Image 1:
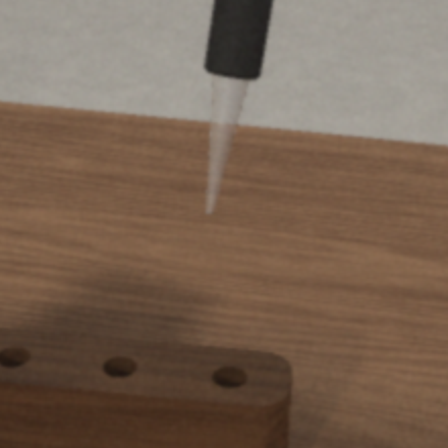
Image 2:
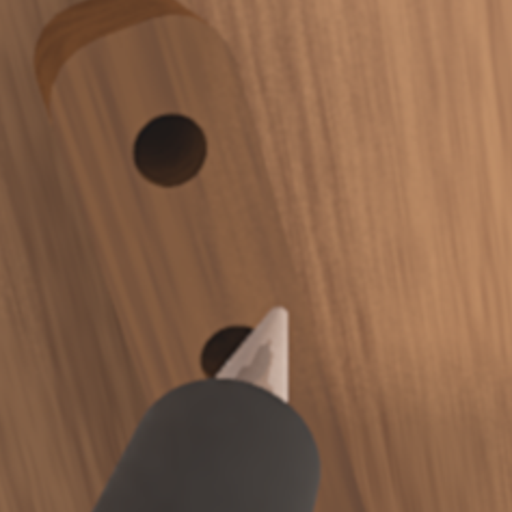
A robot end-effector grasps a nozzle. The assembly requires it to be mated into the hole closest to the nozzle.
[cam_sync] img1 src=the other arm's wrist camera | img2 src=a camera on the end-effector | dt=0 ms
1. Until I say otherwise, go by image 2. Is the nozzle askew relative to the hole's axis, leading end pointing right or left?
Right
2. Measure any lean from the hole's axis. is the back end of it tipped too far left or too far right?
left
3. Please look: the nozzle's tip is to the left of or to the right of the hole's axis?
Right
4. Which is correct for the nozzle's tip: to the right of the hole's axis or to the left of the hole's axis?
Right
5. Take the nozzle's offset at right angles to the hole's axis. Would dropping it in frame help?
No
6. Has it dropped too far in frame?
Yes
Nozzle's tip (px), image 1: (209, 213)
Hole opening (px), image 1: (229, 377)
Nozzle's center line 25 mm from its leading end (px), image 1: (225, 116)
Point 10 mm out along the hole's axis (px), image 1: (230, 349)
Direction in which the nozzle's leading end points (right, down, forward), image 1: [-0.15, 0.94, 0.32]
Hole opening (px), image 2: (170, 150)
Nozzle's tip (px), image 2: (278, 316)
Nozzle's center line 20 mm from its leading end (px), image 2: (251, 388)
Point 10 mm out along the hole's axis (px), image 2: (181, 167)
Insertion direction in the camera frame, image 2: [0.00, -0.39, 0.92]
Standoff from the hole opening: 54 mm
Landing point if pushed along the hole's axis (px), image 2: (189, 185)
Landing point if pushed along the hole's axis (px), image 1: (210, 377)
